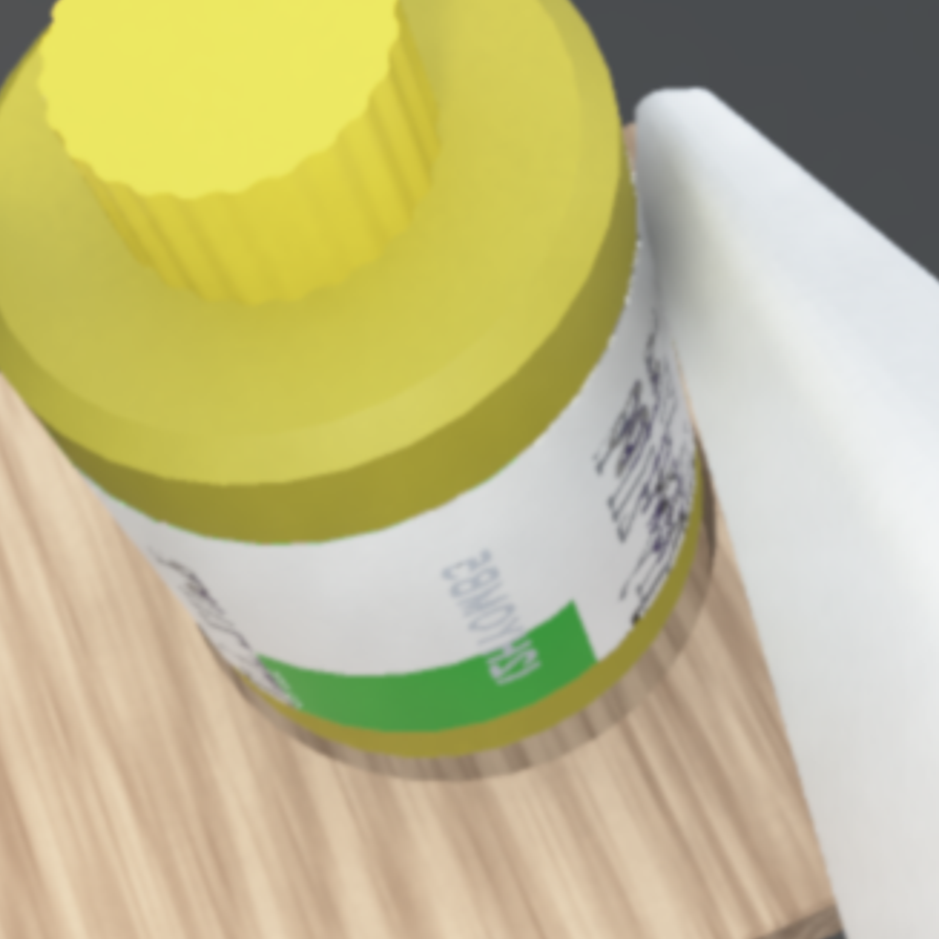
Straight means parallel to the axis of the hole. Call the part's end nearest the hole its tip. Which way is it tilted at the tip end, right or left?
right
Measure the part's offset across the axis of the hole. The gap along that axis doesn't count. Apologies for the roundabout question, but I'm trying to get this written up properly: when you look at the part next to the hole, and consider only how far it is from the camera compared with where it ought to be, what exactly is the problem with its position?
It's too close to the camera
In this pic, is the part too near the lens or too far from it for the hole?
Too near
